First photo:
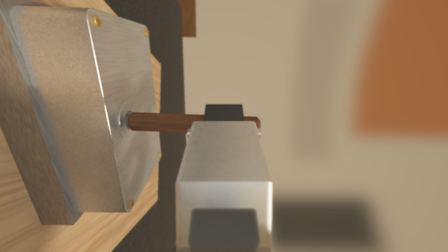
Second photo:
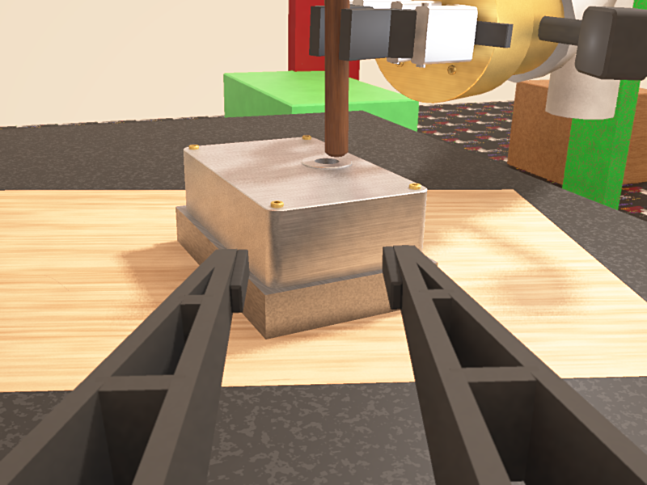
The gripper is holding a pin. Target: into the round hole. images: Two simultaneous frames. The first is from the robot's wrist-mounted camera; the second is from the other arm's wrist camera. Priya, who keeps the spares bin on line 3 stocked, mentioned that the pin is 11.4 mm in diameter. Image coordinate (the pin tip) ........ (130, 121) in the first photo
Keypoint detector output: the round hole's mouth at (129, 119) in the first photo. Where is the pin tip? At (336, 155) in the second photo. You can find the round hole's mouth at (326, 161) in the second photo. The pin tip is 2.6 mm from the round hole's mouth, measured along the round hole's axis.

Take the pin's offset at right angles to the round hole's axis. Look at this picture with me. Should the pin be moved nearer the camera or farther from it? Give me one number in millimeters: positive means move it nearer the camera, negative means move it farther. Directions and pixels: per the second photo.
+2 mm
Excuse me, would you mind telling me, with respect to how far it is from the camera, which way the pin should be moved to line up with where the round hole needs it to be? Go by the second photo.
Nearer the camera
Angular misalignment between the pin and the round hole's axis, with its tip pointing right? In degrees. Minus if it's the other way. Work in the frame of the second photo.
1
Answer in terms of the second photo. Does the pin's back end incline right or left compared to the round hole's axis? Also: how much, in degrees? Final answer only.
left, 1 degree
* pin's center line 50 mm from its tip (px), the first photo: (212, 124)
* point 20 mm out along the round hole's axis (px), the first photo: (161, 120)
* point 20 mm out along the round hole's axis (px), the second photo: (327, 120)
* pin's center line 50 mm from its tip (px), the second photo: (336, 48)
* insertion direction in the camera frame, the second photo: [-0.02, 0.94, 0.35]
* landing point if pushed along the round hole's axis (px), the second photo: (336, 160)
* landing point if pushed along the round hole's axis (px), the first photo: (125, 121)
